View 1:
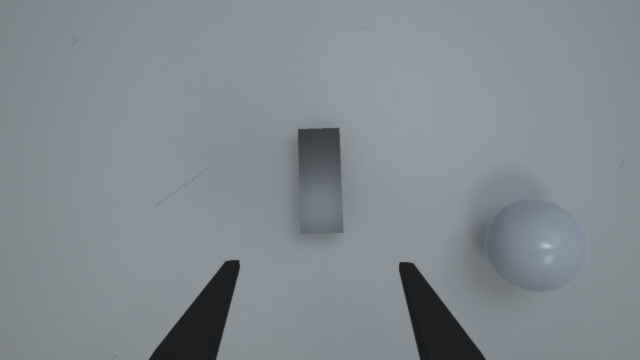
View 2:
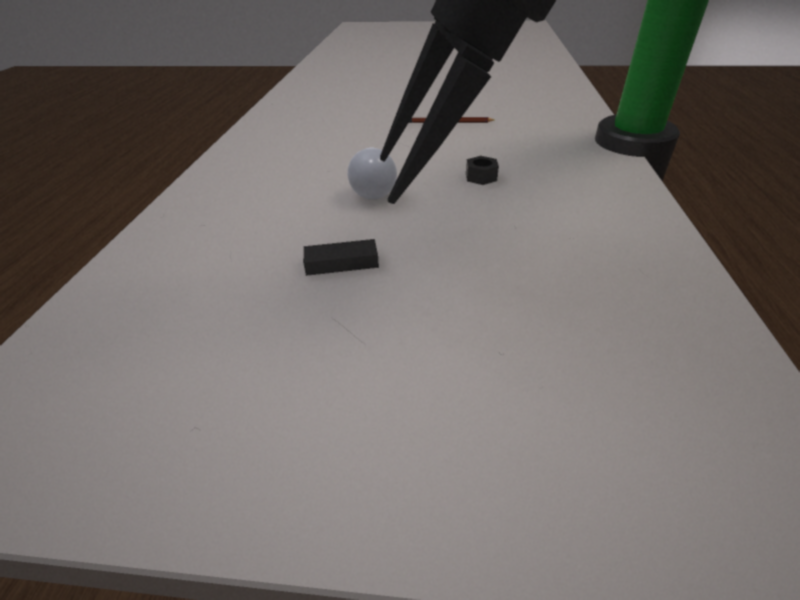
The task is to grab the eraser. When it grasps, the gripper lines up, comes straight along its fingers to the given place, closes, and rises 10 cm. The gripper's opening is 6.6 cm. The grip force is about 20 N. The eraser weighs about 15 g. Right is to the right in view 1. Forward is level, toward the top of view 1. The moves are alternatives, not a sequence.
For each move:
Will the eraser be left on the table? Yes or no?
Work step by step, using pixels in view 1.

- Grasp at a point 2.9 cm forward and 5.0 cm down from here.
Open fingertips: [258, 198] and [381, 199]
Their height above the table: 2.1 cm
Way in: clear.
Between the pads: nothing. They close 0.8 cm short of it.
Answer: Yes

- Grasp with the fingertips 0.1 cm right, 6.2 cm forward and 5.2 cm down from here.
Open fingertips: [262, 138] and [382, 139]
Their height above the table: 1.9 cm
Way in: clear.
Between the pads: nothing. They close 0.6 cm short of it.
Answer: Yes

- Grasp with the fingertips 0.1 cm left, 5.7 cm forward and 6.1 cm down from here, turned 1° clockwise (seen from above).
Open fingertips: [260, 148] and [375, 151]
Their height above the table: 1.1 cm
Way in: clear.
The fingers overlap it by 0.4 cm from their tips.
Width at the pads: 2.3 cm
Once gripped, the pads press on it head-on.
Weight: about 15 g
Center of mass: [320, 181]
The pads can hold that.
Answer: No

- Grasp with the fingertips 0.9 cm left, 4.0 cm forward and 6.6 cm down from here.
Open fingertips: [247, 180] and [361, 181]
Their height above the table: 0.5 cm
Way in: clear.
The fingers overlap it by 1.0 cm from their tips.
Width at the pads: 2.3 cm
Once gripped, the pads press on it head-on.
Weight: about 15 g
Center of mass: [320, 181]
The pads can hold that.
Answer: No

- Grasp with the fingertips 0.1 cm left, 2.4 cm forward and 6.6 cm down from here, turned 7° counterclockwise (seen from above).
Open fingertips: [260, 214] and [374, 202]
Their height above the table: 0.6 cm
Way in: clear.
The fingers overlap it by 1.0 cm from their tips.
Width at the pads: 2.4 cm
Once gripped, the pads press on it about 5° from head-on.
Weight: about 15 g
Center of mass: [320, 181]
The pads can hold that.
Answer: No
